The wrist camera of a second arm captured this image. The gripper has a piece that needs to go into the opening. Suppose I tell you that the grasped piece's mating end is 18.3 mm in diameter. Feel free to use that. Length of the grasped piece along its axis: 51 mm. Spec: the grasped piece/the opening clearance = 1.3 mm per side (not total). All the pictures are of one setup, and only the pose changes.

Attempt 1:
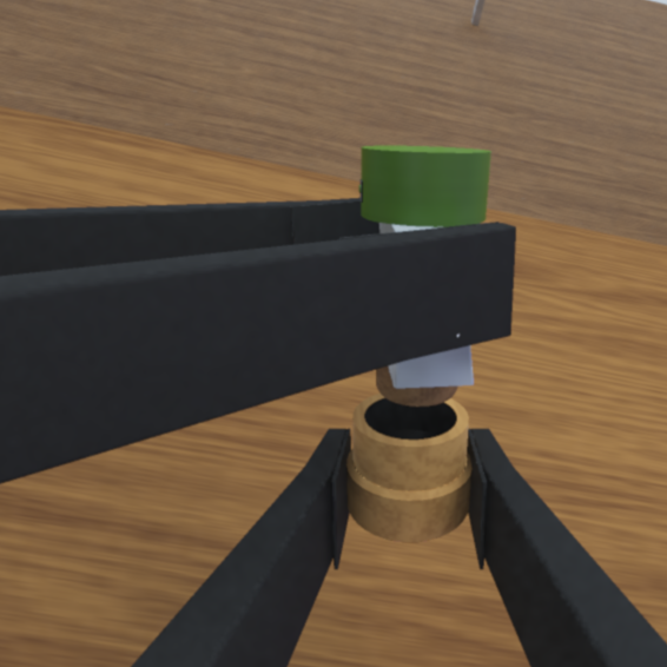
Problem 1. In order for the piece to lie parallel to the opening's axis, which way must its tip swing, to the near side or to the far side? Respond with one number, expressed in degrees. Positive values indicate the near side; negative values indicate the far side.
1
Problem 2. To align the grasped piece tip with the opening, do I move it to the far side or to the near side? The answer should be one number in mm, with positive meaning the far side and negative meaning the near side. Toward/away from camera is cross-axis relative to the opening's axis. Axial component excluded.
-2.0
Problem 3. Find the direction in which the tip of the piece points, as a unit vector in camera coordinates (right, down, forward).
[-0.03, 0.93, 0.36]

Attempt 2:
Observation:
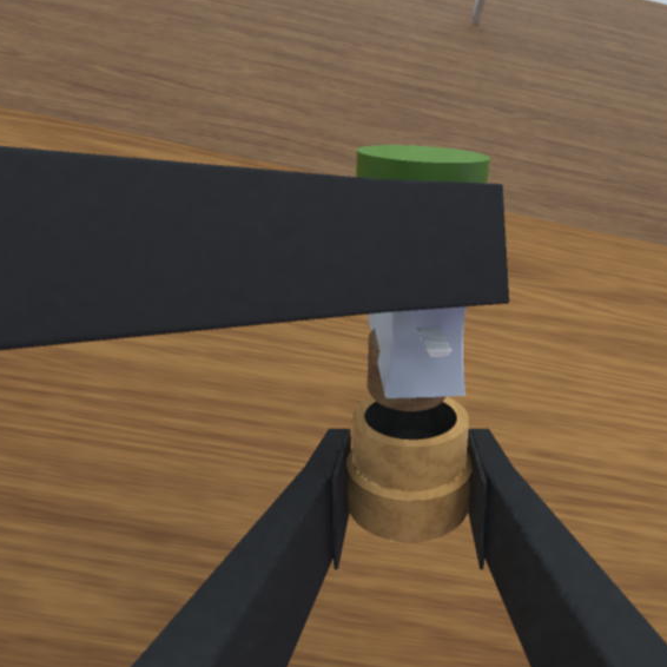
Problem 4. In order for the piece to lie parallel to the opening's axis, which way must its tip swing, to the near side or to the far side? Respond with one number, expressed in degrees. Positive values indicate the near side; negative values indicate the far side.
4
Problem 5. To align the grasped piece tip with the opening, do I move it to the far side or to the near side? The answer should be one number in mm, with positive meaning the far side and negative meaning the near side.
-1.6
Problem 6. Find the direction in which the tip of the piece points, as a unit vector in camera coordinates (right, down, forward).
[-0.06, 0.91, 0.42]

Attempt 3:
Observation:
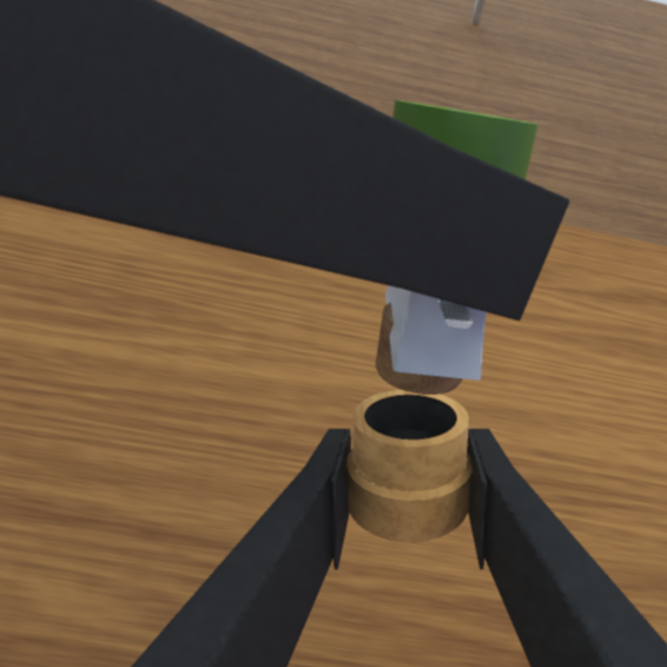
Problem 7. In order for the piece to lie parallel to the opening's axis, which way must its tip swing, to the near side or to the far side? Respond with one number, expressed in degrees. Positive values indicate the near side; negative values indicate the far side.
3
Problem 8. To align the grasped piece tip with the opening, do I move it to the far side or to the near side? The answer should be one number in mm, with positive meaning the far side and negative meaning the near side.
5.4
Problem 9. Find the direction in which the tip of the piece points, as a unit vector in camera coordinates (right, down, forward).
[-0.15, 0.90, 0.40]
